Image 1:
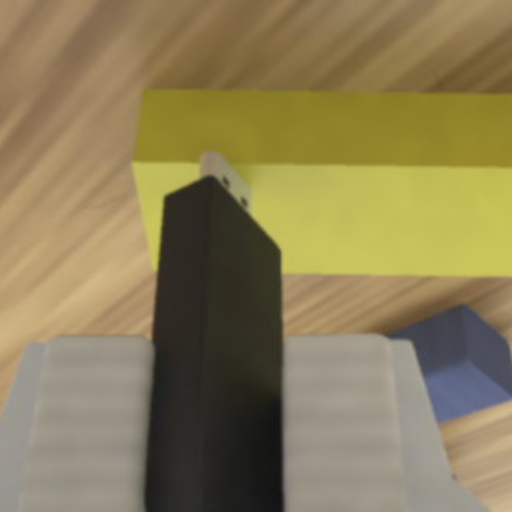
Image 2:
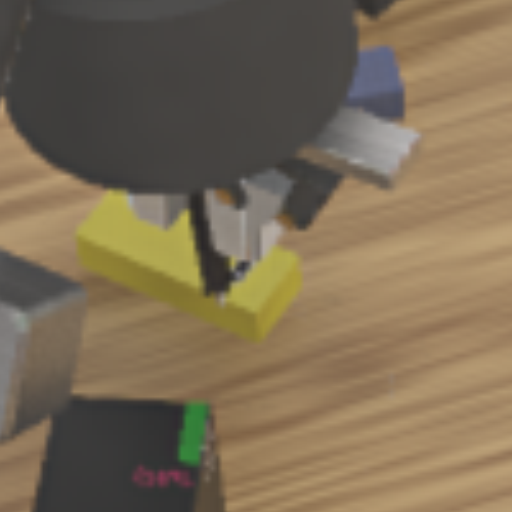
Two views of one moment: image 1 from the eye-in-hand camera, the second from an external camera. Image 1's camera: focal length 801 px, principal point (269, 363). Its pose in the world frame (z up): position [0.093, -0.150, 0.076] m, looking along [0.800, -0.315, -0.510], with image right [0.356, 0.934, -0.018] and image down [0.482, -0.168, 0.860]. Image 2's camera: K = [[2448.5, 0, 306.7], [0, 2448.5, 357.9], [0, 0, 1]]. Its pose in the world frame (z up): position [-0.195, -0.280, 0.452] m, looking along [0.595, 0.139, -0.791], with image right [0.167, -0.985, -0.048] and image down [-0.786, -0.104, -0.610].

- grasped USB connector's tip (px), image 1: (226, 174)
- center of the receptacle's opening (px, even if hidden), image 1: (225, 223)
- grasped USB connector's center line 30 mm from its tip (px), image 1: (219, 410)
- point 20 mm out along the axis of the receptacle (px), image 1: (217, 366)
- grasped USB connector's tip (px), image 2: (221, 291)
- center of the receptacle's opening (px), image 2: (241, 268)
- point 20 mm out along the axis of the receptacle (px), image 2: (235, 212)
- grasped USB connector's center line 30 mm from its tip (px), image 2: (205, 208)
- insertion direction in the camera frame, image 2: [0.05, 0.61, 0.79]
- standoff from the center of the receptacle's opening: 0.2 mm
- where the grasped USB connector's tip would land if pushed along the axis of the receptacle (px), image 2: (221, 292)
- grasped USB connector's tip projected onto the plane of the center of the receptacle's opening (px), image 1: (226, 173)

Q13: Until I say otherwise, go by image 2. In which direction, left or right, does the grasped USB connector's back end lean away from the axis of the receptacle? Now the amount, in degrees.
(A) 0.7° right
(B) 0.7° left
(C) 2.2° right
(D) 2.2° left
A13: D

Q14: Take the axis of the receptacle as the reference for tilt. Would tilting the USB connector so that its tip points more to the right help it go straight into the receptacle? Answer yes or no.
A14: no

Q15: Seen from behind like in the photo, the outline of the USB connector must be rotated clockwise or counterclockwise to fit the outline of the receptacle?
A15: clockwise

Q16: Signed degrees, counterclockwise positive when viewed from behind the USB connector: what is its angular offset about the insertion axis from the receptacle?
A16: +31.4

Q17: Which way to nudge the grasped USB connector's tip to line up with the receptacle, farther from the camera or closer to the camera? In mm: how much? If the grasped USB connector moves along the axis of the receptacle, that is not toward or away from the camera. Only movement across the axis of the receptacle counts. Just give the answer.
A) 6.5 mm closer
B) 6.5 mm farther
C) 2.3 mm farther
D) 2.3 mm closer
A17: B

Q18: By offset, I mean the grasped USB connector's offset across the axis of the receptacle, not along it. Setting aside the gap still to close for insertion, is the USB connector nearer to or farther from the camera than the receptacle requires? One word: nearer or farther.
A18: nearer

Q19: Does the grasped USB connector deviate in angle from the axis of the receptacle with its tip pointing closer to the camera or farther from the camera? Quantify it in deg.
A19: farther, 0.6°

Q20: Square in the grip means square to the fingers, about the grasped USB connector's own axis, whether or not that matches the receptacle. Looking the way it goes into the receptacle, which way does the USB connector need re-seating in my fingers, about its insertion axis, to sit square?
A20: Clockwise

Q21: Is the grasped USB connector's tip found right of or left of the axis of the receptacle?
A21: left

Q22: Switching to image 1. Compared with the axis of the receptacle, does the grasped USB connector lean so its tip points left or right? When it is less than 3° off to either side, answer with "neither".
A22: neither

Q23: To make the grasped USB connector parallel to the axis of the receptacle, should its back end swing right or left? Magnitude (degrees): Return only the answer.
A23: left, 1.3°
